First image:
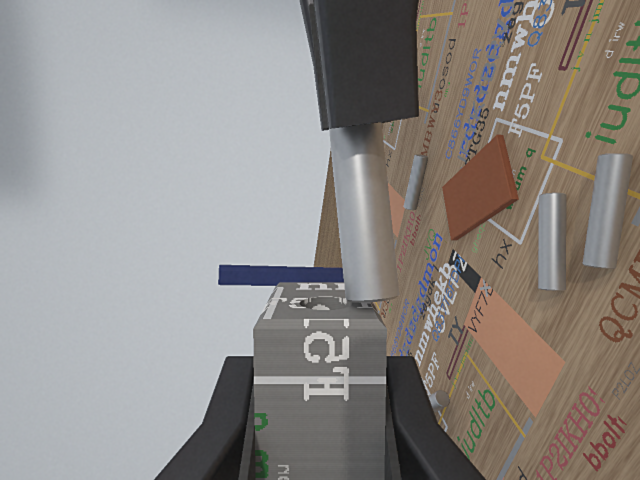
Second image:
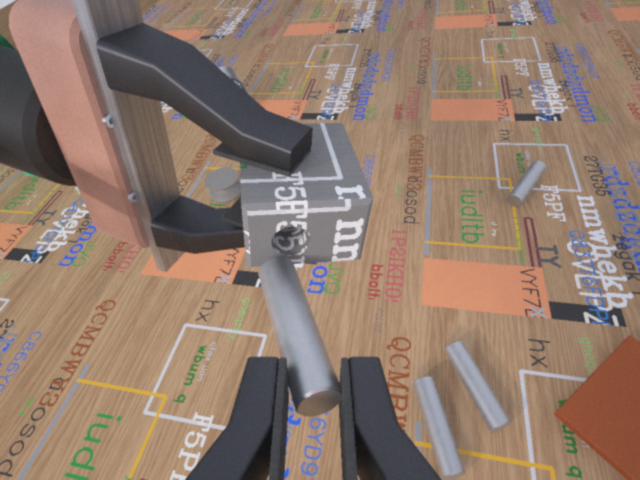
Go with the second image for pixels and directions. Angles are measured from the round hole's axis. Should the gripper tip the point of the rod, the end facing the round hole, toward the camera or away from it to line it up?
Toward the camera

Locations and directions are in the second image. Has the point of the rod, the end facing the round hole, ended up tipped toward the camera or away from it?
Away from it

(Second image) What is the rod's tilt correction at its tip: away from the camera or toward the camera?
The tip needs 5° toward the camera.

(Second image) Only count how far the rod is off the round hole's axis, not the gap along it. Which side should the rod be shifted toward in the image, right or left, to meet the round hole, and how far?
Right, 6.1 mm

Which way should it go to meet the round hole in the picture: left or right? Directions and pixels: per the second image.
Right

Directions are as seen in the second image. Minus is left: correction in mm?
6.1 mm

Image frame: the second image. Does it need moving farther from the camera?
No.

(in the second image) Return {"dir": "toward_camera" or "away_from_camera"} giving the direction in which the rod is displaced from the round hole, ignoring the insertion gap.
{"dir": "away_from_camera"}

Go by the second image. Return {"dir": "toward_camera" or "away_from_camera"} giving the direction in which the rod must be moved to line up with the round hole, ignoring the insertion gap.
{"dir": "toward_camera"}

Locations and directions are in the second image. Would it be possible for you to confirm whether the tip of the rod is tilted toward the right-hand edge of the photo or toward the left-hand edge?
It is tilted toward the left-hand edge.

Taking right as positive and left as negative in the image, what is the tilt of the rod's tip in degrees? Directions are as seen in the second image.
-8°

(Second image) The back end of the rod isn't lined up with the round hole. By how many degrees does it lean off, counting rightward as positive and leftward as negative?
+8°
